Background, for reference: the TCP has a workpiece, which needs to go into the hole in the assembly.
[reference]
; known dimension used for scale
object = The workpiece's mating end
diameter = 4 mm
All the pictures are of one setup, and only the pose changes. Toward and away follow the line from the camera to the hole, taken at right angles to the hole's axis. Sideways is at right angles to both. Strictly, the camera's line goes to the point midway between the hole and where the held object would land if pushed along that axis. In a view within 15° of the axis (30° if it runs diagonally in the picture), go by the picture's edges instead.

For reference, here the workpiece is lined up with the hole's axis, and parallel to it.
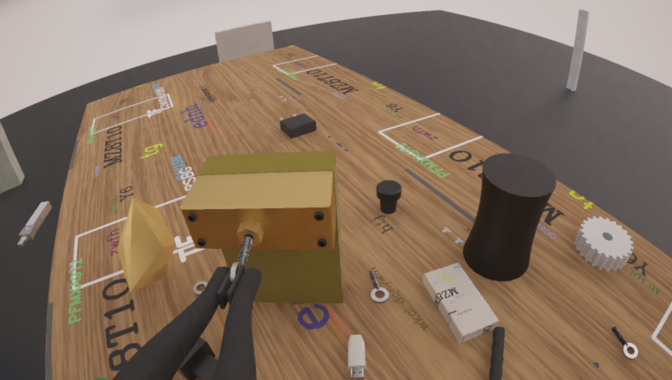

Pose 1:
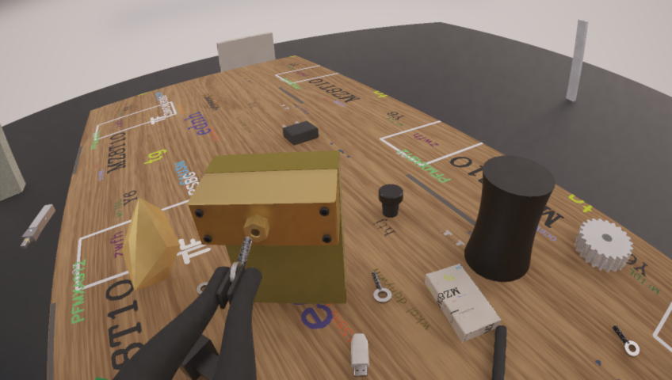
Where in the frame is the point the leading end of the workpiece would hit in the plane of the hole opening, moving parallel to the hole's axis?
(250, 232)
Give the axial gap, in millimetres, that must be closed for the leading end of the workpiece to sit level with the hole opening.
5 mm

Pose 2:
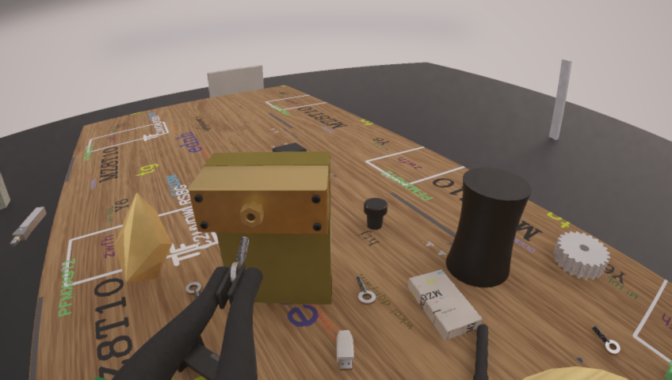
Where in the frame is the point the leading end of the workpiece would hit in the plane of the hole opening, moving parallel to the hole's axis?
(252, 217)
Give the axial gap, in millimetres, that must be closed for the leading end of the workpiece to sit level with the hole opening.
19 mm

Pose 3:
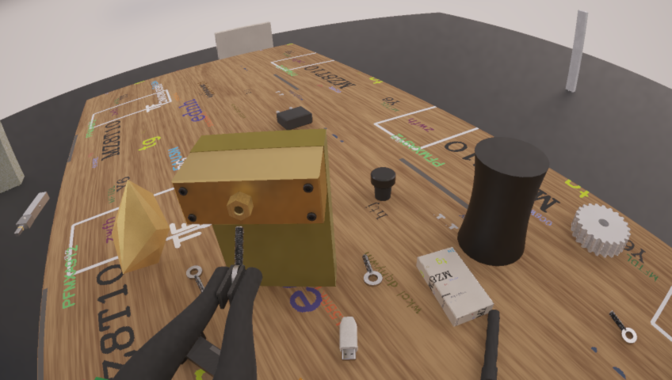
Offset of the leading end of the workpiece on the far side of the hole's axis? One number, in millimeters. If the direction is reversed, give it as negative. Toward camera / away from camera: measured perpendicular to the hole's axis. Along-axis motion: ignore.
-2
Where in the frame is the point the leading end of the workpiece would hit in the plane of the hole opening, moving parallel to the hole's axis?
(245, 210)
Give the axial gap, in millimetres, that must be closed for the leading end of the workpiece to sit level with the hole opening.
12 mm

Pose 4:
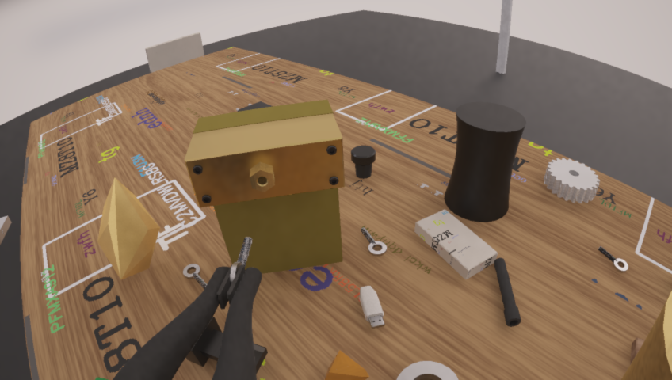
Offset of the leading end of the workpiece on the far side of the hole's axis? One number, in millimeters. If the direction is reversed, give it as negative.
25
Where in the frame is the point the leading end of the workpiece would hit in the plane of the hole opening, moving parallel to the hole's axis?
(248, 224)
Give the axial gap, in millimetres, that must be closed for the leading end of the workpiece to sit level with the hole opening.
11 mm

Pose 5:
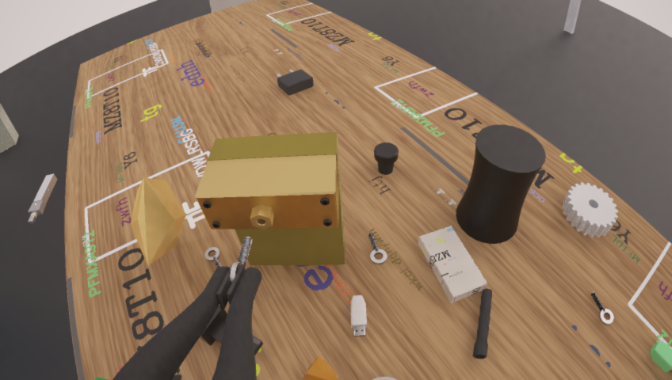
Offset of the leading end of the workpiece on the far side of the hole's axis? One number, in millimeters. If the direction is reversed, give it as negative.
-9
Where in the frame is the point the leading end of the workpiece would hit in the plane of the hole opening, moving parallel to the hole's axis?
(254, 210)
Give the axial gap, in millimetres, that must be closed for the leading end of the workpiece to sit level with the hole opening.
18 mm

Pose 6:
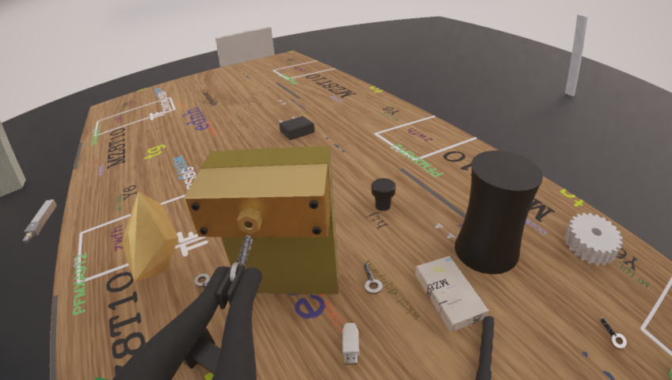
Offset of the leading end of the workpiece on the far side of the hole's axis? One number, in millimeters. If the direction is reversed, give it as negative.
-5
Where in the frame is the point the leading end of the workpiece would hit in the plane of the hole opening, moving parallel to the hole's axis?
(254, 219)
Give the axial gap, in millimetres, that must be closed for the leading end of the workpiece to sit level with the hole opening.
14 mm
